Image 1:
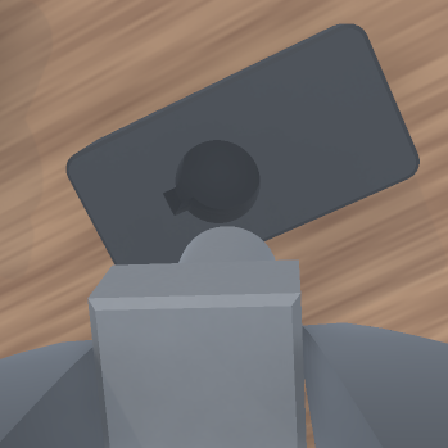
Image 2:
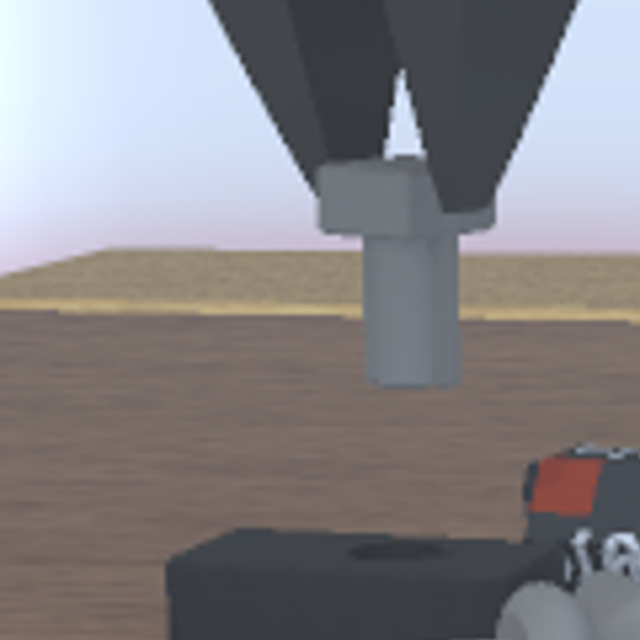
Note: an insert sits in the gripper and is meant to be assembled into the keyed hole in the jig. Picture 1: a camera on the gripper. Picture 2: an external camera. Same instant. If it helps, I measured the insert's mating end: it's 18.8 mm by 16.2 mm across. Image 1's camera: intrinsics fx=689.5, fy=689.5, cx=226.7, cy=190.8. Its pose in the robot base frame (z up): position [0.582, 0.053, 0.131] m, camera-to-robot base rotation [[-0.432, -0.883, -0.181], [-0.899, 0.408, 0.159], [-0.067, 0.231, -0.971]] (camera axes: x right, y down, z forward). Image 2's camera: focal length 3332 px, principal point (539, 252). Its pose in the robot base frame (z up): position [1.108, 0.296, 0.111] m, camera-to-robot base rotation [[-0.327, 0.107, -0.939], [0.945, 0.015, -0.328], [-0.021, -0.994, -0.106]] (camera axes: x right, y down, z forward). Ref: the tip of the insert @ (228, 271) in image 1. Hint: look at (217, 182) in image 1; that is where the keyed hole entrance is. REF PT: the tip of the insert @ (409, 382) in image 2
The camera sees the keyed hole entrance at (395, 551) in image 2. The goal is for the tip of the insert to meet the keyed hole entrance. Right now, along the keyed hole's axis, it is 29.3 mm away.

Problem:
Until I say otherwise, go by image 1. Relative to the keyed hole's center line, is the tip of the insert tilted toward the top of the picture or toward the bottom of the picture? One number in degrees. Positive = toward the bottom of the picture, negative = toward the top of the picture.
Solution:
0
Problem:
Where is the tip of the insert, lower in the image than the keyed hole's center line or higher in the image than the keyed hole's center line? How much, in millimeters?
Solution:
Lower, 8.5 mm
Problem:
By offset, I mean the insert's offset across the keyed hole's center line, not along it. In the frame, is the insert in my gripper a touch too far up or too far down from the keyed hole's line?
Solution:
down
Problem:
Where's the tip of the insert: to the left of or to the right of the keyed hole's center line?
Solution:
Right
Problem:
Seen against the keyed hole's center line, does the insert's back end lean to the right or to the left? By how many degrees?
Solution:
Left, 1°
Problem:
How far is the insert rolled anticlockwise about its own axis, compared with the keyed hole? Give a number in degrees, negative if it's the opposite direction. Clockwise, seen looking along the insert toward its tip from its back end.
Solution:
-22
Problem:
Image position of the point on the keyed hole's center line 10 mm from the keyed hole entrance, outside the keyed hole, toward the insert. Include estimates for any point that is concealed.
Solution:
(213, 193)
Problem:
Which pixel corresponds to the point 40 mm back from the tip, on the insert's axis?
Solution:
(199, 396)
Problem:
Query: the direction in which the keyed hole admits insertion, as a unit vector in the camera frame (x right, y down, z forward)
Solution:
[0.07, -0.23, 0.97]
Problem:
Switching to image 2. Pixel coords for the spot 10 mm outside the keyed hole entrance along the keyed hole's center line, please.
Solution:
(393, 496)
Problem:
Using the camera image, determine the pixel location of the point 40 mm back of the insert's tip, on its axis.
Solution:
(405, 163)
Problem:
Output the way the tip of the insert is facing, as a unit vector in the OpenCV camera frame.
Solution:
[0.01, 0.99, 0.12]
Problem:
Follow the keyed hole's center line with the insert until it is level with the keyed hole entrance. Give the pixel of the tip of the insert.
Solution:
(413, 541)
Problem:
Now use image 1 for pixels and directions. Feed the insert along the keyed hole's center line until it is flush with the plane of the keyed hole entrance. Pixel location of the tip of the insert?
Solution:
(237, 222)
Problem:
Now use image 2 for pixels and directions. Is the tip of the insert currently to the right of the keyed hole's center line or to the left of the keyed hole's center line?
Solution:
Right
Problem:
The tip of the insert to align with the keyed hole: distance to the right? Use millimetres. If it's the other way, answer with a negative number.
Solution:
-3.4
